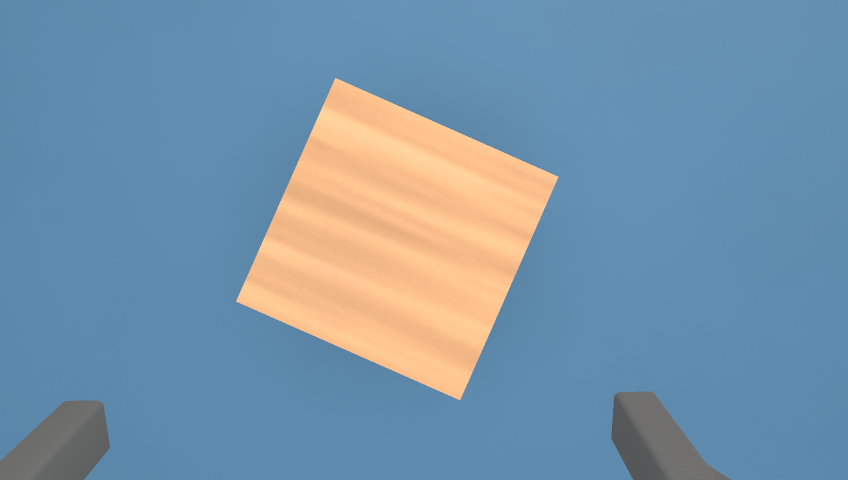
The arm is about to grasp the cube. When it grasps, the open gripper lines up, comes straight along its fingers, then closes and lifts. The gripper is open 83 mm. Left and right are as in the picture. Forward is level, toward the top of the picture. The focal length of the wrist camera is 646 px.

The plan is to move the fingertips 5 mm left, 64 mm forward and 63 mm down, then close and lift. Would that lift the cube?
No.

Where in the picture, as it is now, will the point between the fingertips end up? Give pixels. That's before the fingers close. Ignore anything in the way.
(362, 112)

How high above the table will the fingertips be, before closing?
40 mm
